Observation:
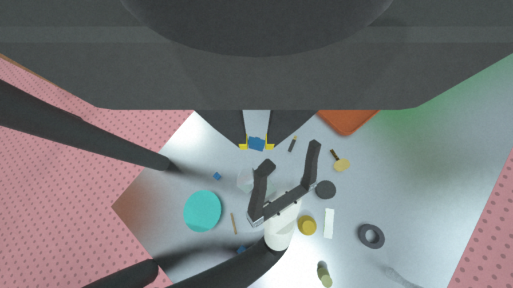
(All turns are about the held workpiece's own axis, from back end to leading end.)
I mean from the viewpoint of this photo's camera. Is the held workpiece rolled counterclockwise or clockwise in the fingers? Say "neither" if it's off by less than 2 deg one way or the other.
Clockwise
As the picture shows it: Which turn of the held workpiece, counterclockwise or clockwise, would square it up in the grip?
Counterclockwise
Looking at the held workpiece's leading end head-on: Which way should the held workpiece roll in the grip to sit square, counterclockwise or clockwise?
Clockwise
